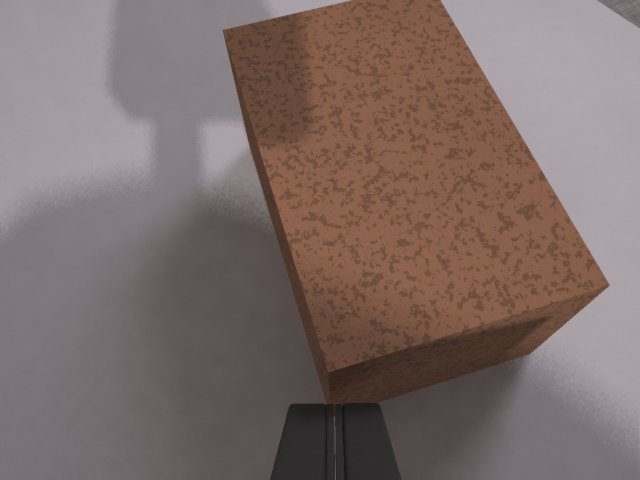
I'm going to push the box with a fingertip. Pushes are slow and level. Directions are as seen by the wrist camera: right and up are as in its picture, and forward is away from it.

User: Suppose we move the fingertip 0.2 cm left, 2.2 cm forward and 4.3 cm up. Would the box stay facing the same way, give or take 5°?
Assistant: No
